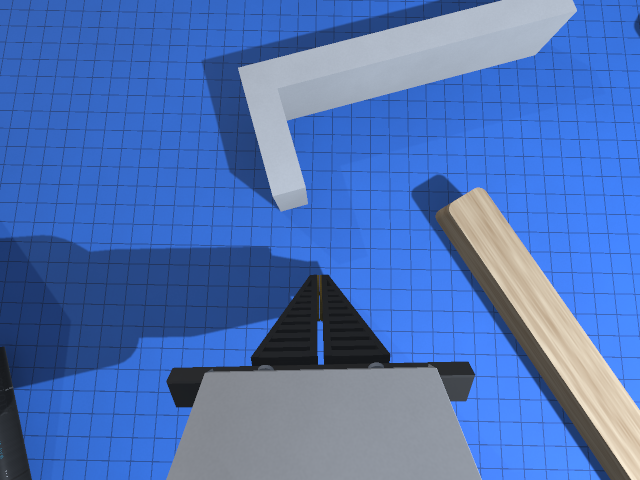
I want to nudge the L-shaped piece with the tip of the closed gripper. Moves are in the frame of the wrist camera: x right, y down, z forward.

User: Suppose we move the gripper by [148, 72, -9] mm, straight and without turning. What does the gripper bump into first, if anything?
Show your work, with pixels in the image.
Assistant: Path of the gripper's tip: [319, 278] to [637, 435]
Height above the table: 10 mm to 10 mm
After 123 mm, a finger hits the hammer at [580, 403].
Answer: The hammer
